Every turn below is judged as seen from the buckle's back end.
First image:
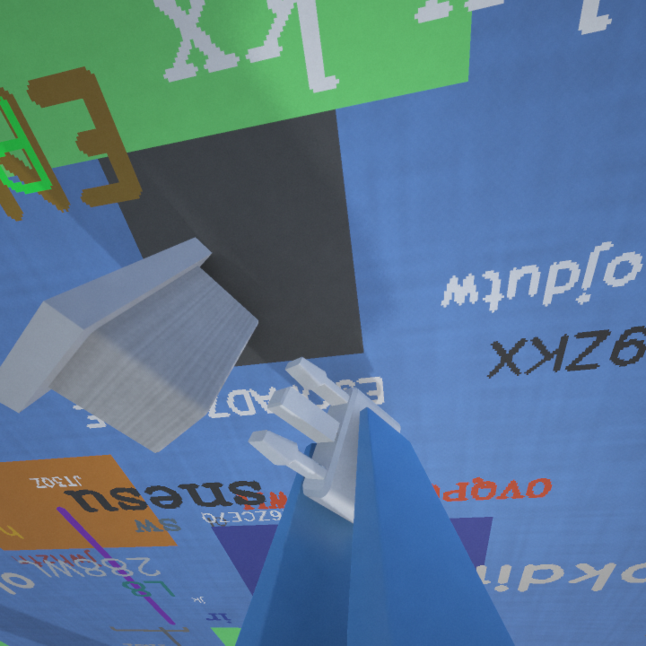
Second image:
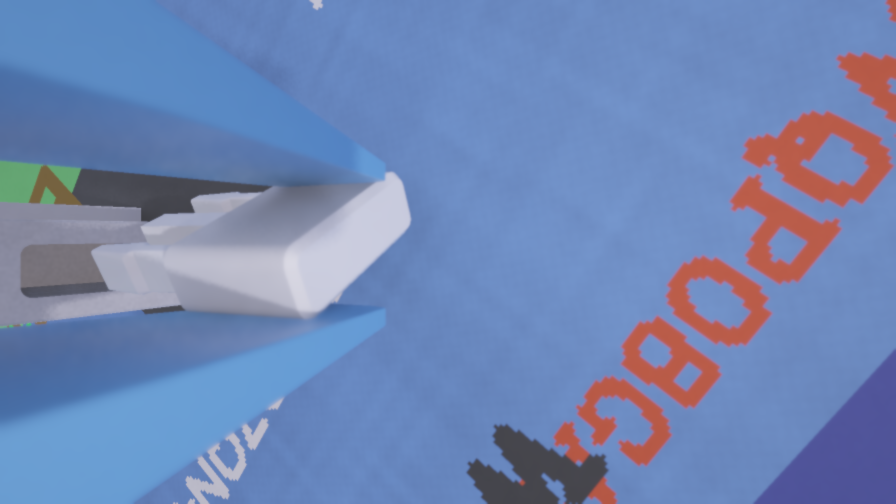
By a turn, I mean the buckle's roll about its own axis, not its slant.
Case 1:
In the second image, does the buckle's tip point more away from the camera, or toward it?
Away

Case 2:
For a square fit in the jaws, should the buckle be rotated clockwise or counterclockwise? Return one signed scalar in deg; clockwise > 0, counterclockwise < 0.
26

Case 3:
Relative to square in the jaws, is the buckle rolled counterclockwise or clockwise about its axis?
Counterclockwise
